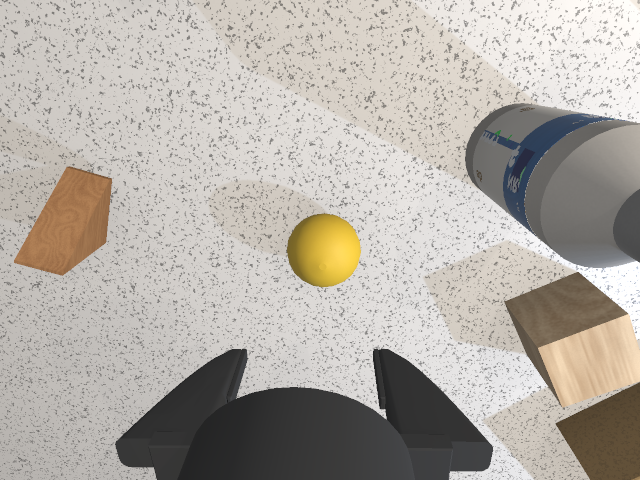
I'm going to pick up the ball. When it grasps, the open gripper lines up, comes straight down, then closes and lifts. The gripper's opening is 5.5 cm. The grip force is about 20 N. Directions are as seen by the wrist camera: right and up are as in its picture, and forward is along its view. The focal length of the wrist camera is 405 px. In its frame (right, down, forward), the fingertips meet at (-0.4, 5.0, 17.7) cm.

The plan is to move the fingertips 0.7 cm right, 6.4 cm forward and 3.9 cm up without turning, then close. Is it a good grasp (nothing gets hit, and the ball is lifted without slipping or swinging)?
Yes
